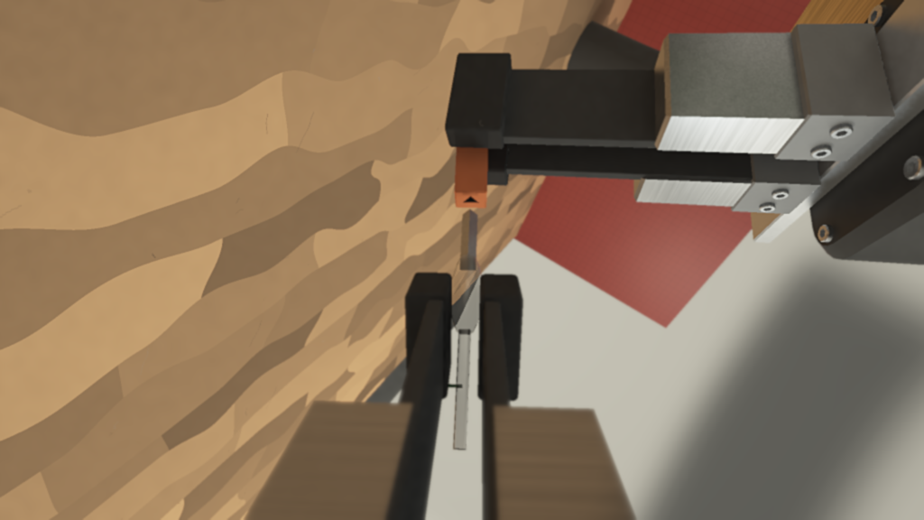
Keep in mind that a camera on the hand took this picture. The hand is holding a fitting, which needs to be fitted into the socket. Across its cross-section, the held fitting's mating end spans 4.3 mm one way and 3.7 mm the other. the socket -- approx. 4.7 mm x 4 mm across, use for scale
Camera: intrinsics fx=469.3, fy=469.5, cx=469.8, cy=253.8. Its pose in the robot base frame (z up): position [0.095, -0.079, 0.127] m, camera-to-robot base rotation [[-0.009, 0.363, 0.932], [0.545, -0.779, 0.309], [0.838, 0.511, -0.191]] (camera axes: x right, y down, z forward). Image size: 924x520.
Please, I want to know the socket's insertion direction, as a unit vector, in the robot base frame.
[0.00, 0.85, -0.52]
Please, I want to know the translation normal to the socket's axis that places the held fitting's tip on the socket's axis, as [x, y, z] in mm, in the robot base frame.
[1.0, 0.0, 0.1]
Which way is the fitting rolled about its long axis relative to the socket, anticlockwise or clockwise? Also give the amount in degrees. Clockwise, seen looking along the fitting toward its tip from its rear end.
Can't tell exactly from this view: somewhere between 12 degrees clockwise and 18 degrees anticlockwise. I'd look again from closer, or from another side.
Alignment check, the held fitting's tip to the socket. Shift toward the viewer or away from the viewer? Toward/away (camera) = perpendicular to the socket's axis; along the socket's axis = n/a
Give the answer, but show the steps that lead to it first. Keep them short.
Tip at [470, 212], socket at [470, 200]
Gap along the axis ≈ 4.2 mm
Pushed straight in, it lands at [470, 198]
Its miss has a component of 1.6 px toward the viewer
Scale that way ≈ 1.69 px/mm
Offset = 1.6 / 1.69 = 0.9 mm
So: Away
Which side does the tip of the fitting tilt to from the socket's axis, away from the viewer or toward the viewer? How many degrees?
Toward, 1 degree
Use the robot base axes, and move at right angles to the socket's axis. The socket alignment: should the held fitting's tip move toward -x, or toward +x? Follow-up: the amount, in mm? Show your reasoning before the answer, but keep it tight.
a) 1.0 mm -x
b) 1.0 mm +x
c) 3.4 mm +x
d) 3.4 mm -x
Move to the right ≈ 0.1 mm, along [0.00, 0.52, 0.85]
Move away from the viewer ≈ 1.0 mm, along [1.00, 0.00, 0.00]
x: 0.1 × 0.0 + 1.0 × 1.0 = 1.0 mm
So: b
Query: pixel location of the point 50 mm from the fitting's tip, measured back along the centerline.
[461, 402]
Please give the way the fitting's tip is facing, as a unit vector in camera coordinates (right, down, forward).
[0.04, -0.94, 0.35]
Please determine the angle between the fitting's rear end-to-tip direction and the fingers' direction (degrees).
54 degrees
